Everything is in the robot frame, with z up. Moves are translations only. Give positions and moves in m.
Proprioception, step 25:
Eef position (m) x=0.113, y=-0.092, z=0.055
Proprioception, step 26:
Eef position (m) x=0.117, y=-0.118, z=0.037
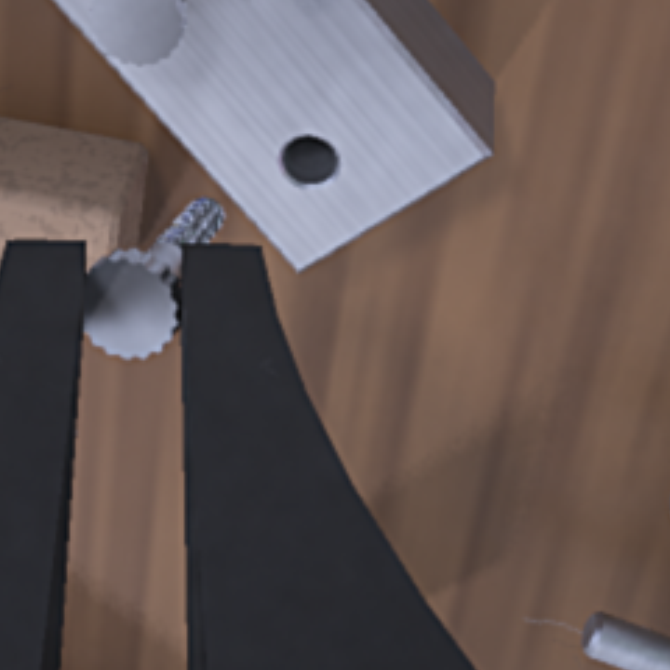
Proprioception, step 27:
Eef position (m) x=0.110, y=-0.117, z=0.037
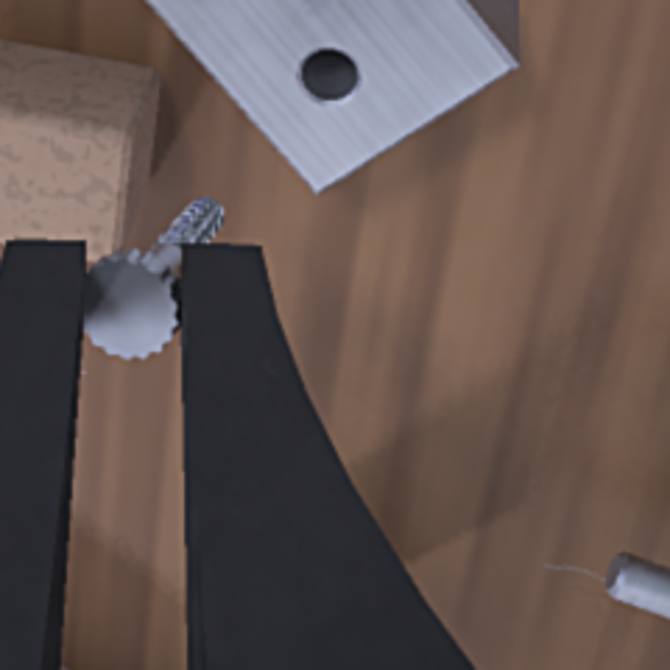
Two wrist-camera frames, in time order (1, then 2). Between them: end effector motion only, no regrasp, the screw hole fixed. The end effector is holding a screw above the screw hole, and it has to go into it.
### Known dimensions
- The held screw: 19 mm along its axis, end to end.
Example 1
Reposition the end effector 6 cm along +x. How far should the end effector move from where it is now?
x=0.060, y=0.000, z=0.000
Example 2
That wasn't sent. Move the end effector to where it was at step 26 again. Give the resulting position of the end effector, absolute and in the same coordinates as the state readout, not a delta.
x=0.117, y=-0.118, z=0.037
